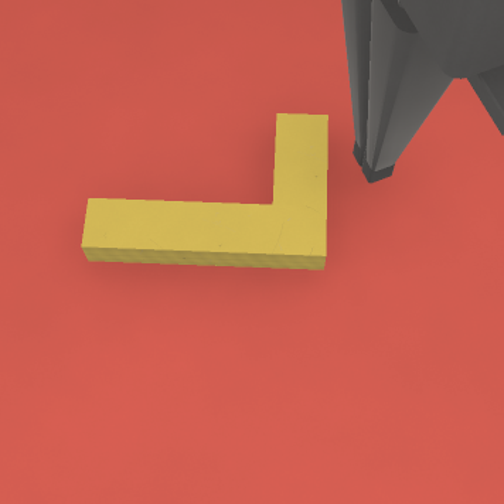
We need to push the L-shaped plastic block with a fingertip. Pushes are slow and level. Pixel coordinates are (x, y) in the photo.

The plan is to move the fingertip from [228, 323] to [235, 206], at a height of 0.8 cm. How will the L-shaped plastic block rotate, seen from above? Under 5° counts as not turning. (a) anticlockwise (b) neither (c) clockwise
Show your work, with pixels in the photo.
In the photo, it goes mostly up.
The center of mass is at [236, 212].
The push's line passes through the center of mass.
Pushing up, through the center of mass, slides it with almost no turn.
Answer: b
